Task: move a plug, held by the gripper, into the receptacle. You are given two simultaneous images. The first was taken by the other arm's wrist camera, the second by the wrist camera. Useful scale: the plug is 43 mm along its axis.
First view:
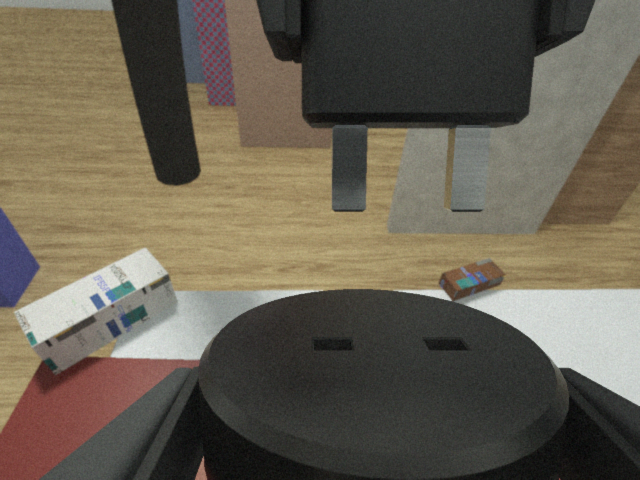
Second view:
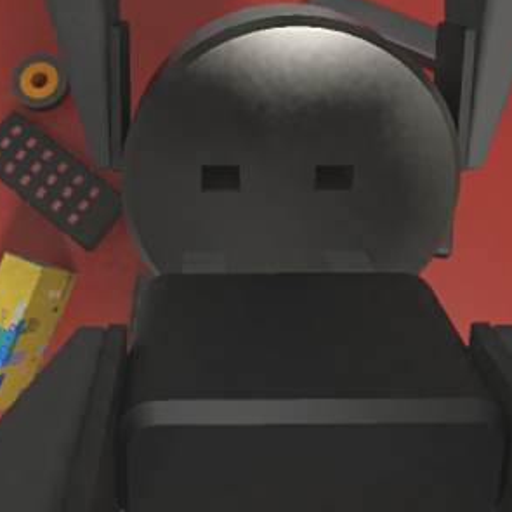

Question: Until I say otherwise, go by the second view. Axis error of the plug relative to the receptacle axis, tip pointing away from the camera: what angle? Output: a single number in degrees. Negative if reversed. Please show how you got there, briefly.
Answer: If it were straight, the plug would be seen about 29° from end-on
It's seen about 29° from end-on
Its tail end leans 29 - 29 = 0°
Final answer: 0
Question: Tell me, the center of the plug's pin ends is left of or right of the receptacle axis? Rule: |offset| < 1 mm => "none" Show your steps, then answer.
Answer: Tip at (274, 261), receptacle at (277, 178)
Gap along the axis ≈ 25.4 mm
Pushed straight in, it lands at (261, 196)
Its miss has a component of 19.3 px left
Scale that way ≈ 5.18 px/mm
Offset = 19.3 / 5.18 = 3.7 mm
Final answer: Left
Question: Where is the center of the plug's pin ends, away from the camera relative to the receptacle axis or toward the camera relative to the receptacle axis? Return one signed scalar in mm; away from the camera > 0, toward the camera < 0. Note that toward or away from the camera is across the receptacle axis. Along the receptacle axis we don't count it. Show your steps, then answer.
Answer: The second view: tip at (274, 261), receptacle at (277, 178)
The first view: tip at (405, 210), receptacle at (389, 343)
Let g be the gap along the axis, d the offset away from the second view's camera, and s the offset to the right in the second view
s ≈ -3.7 mm
In the second view it looks 12.4 mm out along the axis: 0.39 g + 0.92 d + 0.03 s = 12.4
In the first view it looks 24.8 mm out along the axis: 0.9 g + 0.39 d - 0.17 s = 24.8
Solving: g = 25.7 mm, d = 2.7 mm
Final answer: 2.7
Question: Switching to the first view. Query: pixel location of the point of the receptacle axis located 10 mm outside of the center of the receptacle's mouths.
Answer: (390, 294)
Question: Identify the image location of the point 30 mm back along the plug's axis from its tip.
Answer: (413, 41)
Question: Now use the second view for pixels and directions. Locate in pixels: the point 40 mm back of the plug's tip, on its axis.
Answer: (311, 455)
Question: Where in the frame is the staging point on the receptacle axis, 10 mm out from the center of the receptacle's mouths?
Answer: (283, 199)
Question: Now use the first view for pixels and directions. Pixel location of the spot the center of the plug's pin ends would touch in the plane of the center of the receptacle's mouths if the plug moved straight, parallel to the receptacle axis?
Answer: (400, 335)
